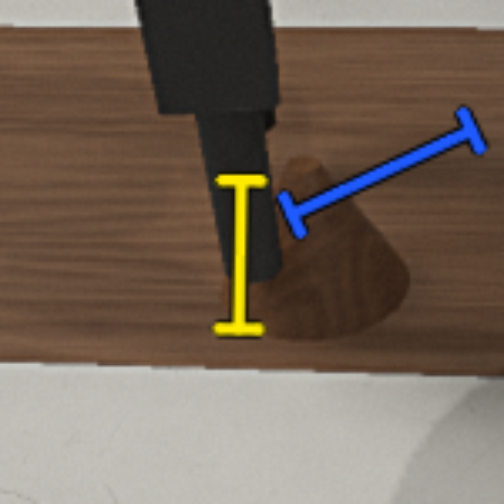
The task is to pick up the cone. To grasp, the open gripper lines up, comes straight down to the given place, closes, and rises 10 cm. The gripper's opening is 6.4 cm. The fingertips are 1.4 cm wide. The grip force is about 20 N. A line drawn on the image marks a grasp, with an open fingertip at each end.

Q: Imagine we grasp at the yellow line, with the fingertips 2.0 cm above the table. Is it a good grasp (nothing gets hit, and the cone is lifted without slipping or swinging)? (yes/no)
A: no
